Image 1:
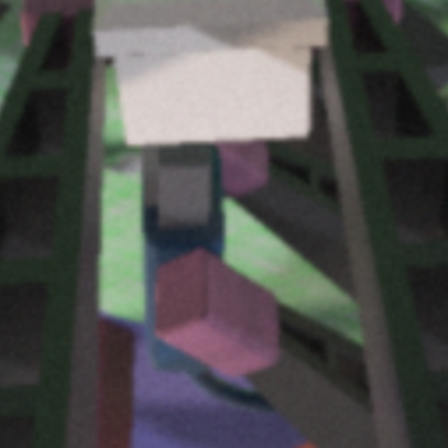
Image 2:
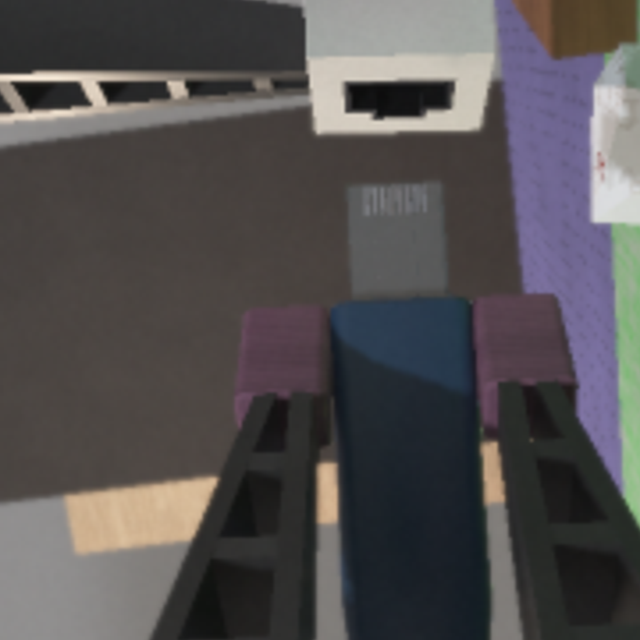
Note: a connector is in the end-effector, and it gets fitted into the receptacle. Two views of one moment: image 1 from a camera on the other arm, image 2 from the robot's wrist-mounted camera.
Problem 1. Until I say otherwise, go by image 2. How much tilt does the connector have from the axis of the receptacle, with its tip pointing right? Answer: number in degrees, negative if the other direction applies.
-1
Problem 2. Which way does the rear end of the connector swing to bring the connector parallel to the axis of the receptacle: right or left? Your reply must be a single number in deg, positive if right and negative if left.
-1
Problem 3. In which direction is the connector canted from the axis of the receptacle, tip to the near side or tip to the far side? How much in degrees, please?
near side, 4 degrees
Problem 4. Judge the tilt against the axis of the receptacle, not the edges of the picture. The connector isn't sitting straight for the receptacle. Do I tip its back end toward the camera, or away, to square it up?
Toward
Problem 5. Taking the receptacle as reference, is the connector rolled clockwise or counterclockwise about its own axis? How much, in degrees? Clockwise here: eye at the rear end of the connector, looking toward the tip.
0 degrees
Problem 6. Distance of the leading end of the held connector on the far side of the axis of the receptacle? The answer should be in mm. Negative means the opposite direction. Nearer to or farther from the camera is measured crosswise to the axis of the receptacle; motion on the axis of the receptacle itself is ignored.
4.2
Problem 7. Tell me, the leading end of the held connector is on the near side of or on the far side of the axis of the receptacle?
far side
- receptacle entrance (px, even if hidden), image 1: (212, 67)
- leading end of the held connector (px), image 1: (183, 127)
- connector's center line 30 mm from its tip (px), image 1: (181, 245)
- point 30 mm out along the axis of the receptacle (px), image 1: (220, 202)
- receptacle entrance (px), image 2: (399, 96)
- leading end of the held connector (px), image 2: (393, 190)
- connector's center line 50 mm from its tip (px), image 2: (416, 603)
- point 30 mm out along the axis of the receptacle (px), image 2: (405, 329)
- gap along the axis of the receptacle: 10.9 mm
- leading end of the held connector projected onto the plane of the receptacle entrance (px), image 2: (391, 111)
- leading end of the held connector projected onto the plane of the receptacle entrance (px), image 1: (178, 74)
